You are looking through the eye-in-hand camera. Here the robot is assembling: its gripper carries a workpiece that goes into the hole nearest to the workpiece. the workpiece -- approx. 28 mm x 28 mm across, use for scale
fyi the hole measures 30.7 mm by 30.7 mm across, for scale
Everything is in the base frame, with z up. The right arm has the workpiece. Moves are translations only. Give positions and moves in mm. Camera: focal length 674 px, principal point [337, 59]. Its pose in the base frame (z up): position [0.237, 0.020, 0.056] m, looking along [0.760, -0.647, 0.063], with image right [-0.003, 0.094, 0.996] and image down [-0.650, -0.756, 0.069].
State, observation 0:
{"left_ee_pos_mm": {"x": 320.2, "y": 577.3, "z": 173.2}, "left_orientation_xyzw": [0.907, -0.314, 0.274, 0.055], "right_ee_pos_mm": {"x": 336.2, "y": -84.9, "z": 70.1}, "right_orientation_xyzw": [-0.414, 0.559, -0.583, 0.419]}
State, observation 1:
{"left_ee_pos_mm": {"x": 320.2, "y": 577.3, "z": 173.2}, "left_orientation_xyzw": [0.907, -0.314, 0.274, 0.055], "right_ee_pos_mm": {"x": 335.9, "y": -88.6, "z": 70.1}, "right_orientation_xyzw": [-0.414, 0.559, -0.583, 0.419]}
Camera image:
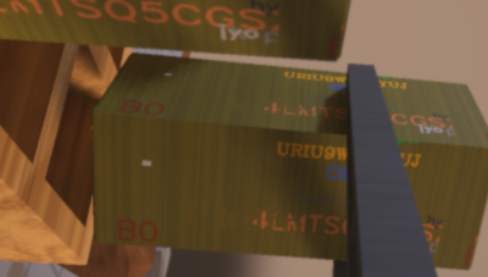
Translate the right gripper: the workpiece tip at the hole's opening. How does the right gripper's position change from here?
{"x": 4.0, "y": -2.7, "z": -7.1}

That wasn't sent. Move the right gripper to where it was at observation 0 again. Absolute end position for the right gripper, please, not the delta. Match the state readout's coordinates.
{"x": 336.2, "y": -84.9, "z": 70.1}

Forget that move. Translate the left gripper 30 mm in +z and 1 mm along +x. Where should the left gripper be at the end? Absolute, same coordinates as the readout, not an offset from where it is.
{"x": 321.2, "y": 577.3, "z": 203.2}

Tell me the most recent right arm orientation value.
[-0.414, 0.559, -0.583, 0.419]
